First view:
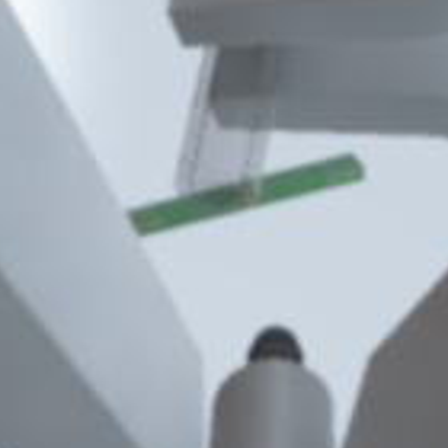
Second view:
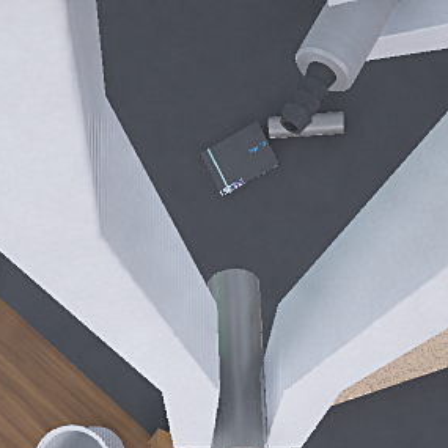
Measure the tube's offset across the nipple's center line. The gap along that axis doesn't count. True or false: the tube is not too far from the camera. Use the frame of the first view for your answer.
True

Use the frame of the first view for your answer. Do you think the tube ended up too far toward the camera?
Yes

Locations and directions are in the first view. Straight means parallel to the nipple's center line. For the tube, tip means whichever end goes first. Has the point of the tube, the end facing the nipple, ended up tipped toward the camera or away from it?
Away from it

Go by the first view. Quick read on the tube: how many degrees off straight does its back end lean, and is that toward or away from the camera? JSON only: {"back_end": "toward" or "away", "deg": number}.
{"back_end": "toward", "deg": 34}

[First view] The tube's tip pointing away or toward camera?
away

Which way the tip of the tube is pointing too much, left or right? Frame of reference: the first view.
It points too much to the left.

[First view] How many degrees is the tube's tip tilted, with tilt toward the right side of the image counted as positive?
-7°

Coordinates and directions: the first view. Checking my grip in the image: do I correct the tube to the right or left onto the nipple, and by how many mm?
Right, 8 mm

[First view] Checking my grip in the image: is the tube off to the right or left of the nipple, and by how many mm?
Left, 8 mm
